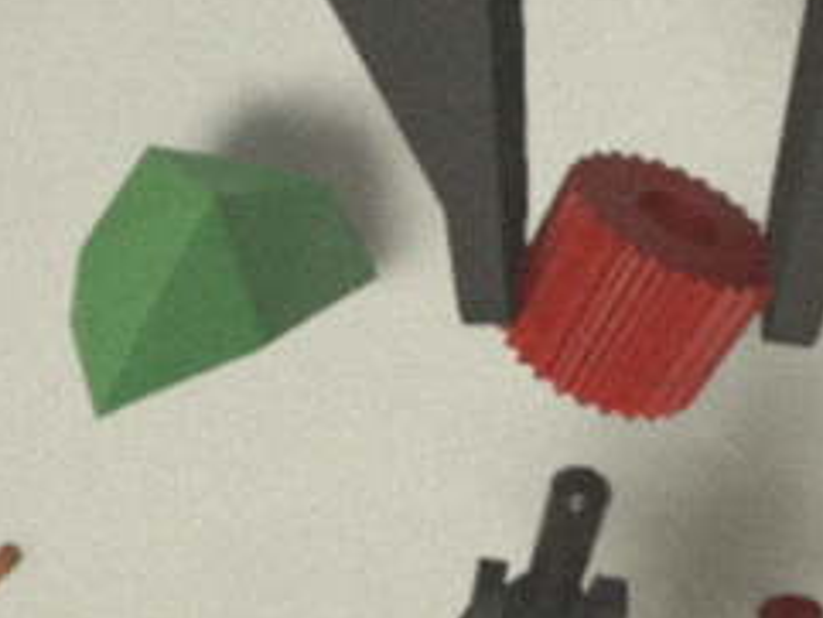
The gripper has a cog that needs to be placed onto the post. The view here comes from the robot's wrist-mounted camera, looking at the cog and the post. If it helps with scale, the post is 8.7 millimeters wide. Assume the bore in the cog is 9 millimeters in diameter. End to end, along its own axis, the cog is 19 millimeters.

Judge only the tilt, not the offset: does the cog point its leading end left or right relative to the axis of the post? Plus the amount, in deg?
12° left

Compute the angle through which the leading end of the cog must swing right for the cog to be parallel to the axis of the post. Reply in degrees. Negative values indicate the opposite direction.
12

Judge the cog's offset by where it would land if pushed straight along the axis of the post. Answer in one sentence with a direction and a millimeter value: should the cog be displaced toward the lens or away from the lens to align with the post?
It should be displaced 7.4 mm away from the lens.

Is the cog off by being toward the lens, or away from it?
Toward the lens, 7.4 mm.

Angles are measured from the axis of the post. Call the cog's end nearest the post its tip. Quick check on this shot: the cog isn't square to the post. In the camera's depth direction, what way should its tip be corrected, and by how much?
Away from the camera, 6°

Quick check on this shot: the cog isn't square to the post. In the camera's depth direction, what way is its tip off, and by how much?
Toward the camera, 6°

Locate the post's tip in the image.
x=583, y=480

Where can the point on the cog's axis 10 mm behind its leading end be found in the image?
x=640, y=279

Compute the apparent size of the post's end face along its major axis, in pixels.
42

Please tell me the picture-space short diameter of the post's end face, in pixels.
30

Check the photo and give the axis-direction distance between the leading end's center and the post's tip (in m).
0.0305

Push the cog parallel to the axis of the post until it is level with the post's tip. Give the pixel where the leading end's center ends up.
x=551, y=514
